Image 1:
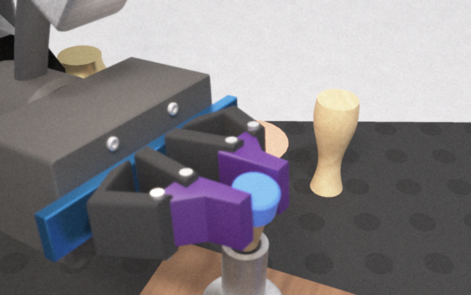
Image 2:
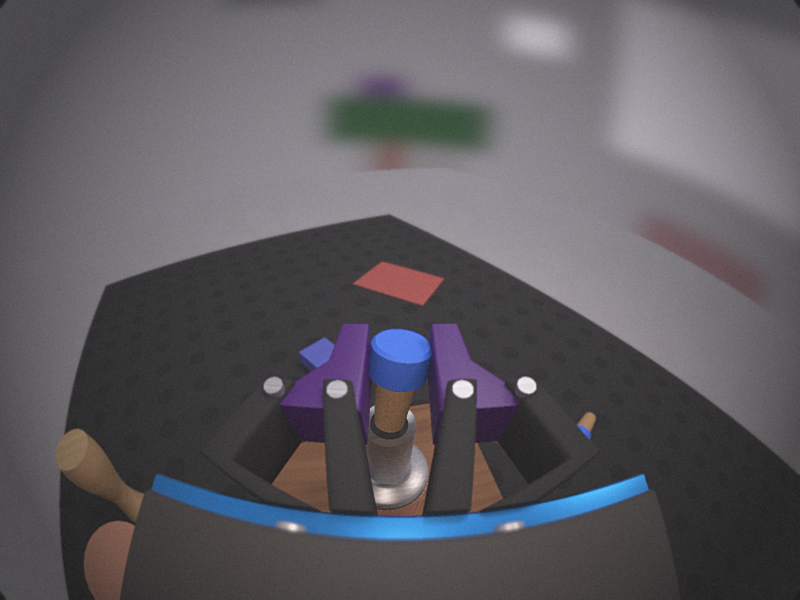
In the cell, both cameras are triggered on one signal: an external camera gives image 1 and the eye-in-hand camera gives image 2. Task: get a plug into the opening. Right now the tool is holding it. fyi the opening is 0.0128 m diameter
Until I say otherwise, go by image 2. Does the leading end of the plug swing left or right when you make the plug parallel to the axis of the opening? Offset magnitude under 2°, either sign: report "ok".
Right
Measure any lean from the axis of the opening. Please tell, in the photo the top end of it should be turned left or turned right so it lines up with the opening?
left
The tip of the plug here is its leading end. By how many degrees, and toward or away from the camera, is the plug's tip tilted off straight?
10.5 degrees, toward the camera.
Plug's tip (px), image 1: (245, 240)
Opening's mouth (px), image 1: (245, 242)
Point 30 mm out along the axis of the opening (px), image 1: (247, 182)
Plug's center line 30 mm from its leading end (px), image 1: (256, 190)
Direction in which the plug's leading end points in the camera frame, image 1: [-0.12, 0.70, 0.71]
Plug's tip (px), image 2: (389, 421)
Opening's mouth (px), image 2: (389, 423)
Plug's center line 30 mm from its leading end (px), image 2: (402, 344)
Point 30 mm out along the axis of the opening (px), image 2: (392, 359)
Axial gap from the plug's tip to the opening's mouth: 1.1 mm
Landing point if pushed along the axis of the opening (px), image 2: (389, 423)
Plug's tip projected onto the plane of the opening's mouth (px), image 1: (245, 242)
